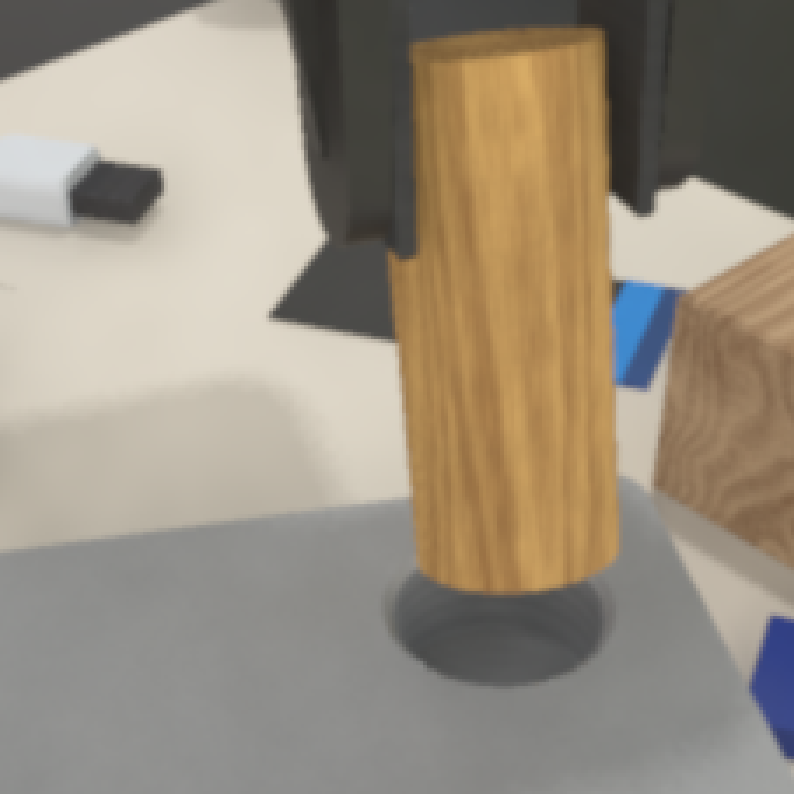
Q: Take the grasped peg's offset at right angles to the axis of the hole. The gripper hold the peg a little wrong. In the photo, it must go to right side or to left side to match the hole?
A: Left side
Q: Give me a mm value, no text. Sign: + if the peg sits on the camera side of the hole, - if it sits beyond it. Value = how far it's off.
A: 4
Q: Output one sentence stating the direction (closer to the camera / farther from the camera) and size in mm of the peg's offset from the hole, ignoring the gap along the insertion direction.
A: The peg is 4 mm closer to the camera.
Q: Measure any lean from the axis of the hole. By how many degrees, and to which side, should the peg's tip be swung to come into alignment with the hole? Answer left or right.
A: 7 degrees, left
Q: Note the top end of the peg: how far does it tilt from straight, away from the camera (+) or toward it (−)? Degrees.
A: 17°
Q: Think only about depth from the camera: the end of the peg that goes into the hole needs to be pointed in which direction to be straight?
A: Away from the camera
